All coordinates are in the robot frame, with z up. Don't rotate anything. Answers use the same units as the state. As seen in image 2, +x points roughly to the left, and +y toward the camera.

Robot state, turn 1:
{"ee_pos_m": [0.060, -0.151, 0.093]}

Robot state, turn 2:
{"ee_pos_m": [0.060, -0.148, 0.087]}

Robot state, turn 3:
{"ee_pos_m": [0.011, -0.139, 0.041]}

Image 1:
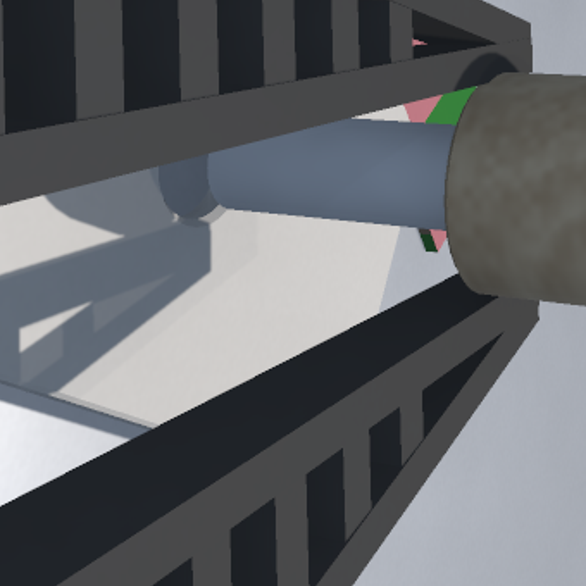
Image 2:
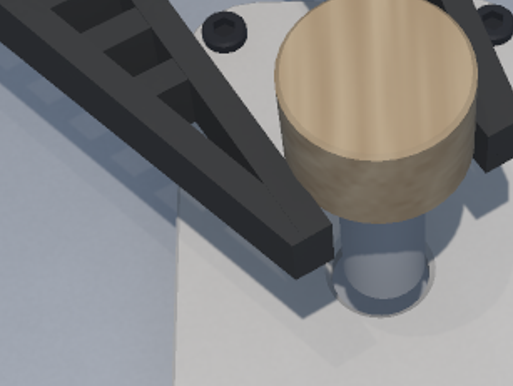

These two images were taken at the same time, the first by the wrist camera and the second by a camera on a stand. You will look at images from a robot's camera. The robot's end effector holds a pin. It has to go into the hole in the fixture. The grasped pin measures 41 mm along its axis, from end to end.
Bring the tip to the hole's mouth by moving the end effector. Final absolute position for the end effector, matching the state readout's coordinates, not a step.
[0.011, -0.140, 0.038]

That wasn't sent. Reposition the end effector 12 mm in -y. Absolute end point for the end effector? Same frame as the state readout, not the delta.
[0.011, -0.151, 0.041]

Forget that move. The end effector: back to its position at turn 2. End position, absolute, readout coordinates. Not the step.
[0.060, -0.148, 0.087]
